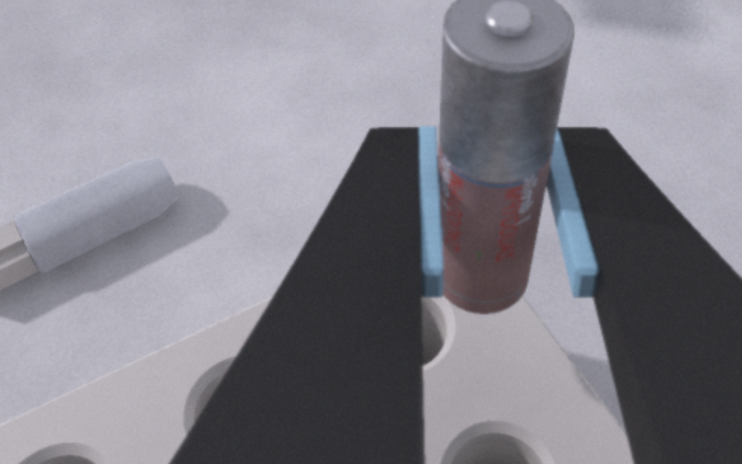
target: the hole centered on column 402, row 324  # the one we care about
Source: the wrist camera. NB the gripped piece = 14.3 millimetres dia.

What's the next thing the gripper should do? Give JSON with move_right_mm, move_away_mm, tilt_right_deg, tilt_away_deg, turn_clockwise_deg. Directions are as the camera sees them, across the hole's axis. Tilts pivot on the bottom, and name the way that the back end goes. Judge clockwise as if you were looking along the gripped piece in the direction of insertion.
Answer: {"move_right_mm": -12.0, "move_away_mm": -0.2, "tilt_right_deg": 0, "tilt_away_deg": 0, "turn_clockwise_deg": 0}
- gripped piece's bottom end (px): [481, 273]
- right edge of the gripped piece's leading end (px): [528, 276]
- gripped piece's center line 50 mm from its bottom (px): [508, 23]
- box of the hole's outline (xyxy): [358, 285, 447, 366]
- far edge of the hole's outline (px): [406, 285]
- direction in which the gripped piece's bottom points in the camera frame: [0.00, 0.69, 0.72]
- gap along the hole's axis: 16.8 mm
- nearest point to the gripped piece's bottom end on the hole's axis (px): [402, 269]
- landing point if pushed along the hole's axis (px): [475, 328]
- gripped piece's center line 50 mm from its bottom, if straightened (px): [509, 22]
